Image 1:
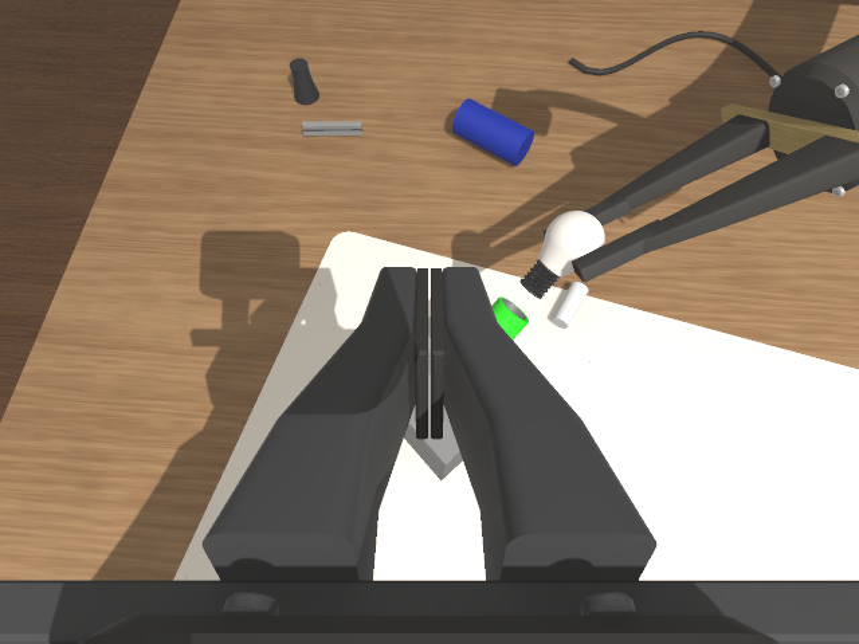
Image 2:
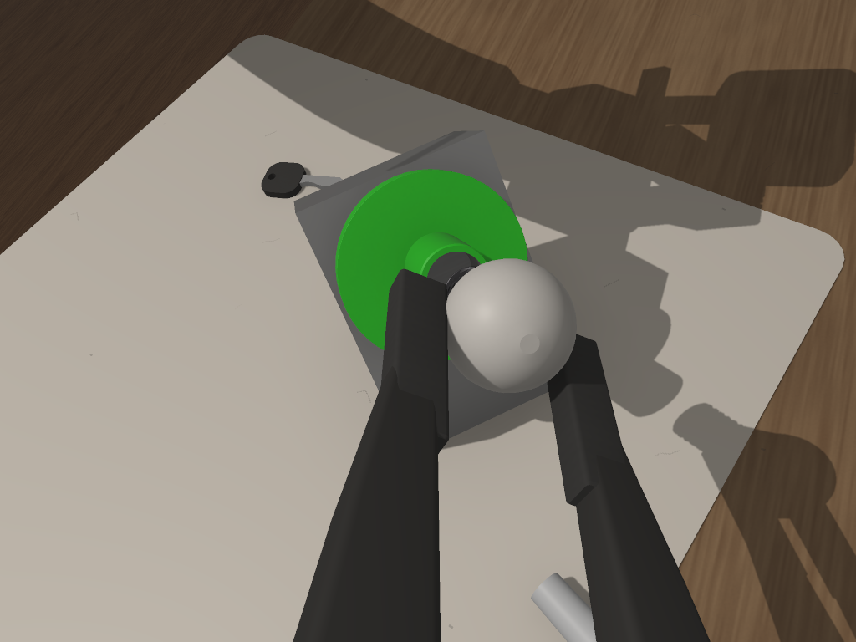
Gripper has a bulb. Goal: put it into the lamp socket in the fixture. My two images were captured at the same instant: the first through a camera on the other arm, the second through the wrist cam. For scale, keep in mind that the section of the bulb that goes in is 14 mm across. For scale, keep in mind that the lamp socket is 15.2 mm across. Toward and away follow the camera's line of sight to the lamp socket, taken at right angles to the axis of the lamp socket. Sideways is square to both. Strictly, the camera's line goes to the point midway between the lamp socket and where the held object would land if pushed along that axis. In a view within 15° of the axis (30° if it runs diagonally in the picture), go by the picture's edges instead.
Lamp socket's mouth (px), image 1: (514, 309)
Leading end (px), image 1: (530, 290)
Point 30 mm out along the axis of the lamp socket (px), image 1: (556, 261)
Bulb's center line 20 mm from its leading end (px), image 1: (558, 257)
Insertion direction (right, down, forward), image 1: [-0.59, 0.73, 0.35]
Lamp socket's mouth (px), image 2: (456, 281)
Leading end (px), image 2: (471, 293)
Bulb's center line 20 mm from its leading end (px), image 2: (494, 313)
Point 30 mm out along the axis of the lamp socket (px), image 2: (487, 308)
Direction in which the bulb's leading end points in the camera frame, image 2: [-0.19, -0.25, 0.95]
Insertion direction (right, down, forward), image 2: [-0.19, -0.25, 0.95]
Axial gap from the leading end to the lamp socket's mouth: 11.9 mm
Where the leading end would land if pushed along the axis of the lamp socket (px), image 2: (459, 283)
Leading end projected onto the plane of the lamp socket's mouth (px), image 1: (514, 308)

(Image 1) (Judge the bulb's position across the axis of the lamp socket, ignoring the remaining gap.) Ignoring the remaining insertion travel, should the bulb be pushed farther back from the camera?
No.

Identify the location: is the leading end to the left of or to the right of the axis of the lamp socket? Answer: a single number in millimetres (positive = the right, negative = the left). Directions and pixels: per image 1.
-0.3
